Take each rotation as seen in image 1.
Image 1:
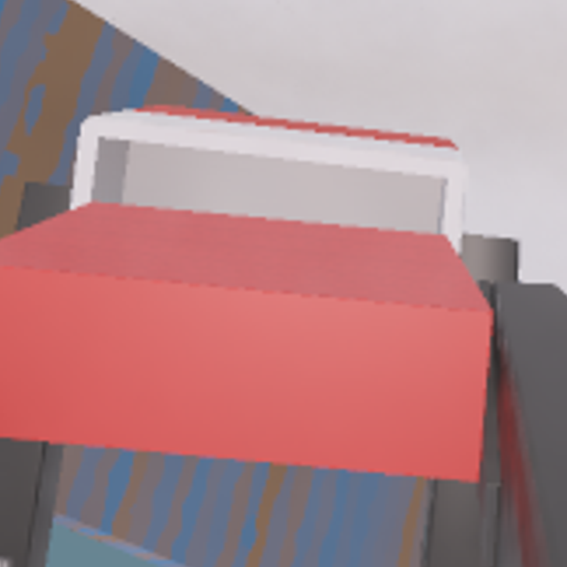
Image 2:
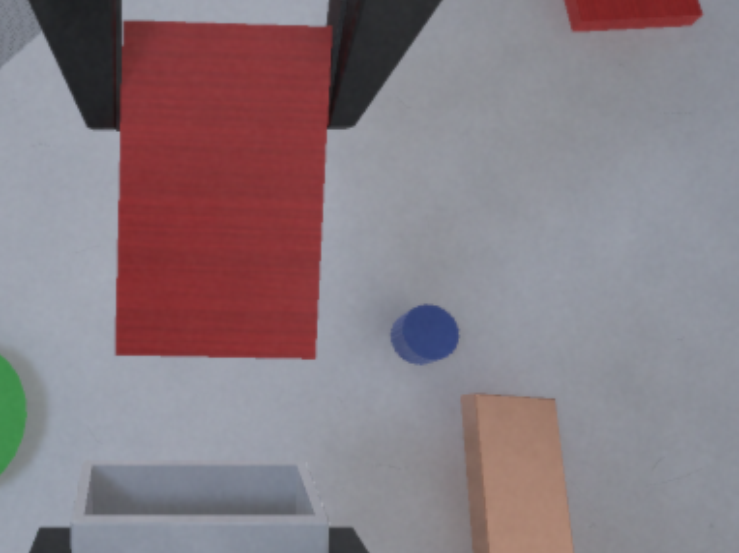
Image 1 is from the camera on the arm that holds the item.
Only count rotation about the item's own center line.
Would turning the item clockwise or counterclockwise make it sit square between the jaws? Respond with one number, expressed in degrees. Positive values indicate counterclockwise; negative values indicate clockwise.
3
